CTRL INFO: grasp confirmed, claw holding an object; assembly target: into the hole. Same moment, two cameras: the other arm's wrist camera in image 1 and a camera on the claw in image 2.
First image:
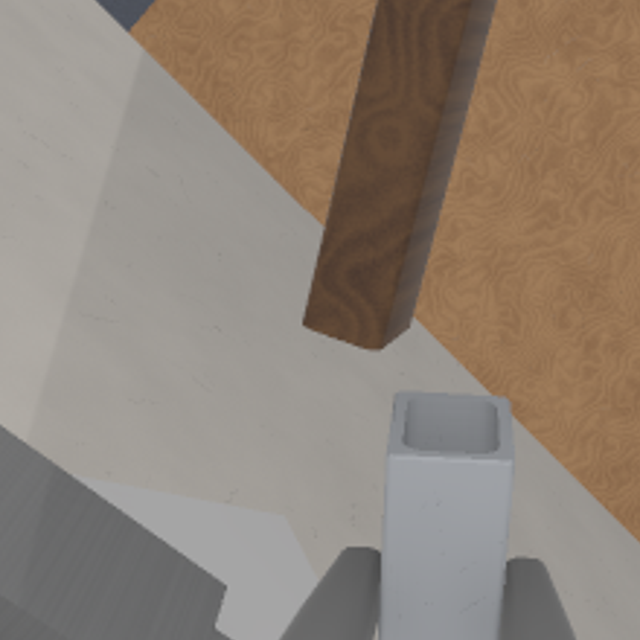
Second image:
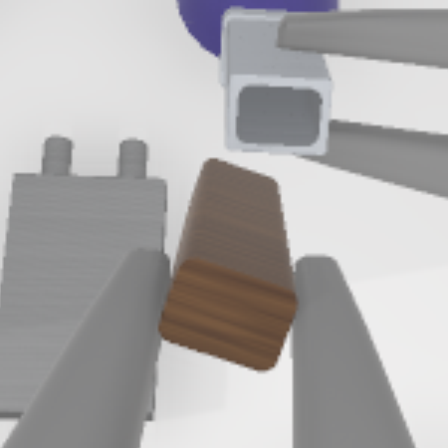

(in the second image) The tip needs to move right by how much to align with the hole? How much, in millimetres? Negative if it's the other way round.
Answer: 10.7
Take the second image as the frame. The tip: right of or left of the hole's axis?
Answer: Left
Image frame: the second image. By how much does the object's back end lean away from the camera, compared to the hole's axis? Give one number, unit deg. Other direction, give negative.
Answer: -11
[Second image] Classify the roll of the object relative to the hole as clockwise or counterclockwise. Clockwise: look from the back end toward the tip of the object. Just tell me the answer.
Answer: Clockwise
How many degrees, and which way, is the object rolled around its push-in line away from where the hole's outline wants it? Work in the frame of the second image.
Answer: 16° clockwise.
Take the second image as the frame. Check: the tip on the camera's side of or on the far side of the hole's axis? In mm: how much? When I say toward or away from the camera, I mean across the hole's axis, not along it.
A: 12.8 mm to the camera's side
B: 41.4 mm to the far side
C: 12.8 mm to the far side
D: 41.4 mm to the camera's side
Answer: C
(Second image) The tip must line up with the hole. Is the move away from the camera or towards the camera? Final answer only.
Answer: Towards
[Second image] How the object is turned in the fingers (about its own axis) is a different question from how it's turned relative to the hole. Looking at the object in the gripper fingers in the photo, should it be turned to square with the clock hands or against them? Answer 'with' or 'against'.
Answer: against
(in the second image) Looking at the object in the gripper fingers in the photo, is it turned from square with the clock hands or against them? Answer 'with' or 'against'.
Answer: with
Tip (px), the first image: (358, 325)
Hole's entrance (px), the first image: (452, 423)
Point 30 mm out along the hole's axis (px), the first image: (466, 217)
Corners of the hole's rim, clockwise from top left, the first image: (408, 395), (497, 400), (500, 454), (401, 449)
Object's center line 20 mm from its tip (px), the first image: (391, 192)
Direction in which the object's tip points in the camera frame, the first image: [-0.29, 0.90, 0.32]
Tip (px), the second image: (234, 194)
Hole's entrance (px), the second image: (278, 116)
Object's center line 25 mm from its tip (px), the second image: (233, 219)
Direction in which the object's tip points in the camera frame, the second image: [-0.07, -0.09, 0.99]
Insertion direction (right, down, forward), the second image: [-0.09, -0.29, 0.95]
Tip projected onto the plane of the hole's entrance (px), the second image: (234, 176)
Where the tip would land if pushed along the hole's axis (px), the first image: (355, 393)
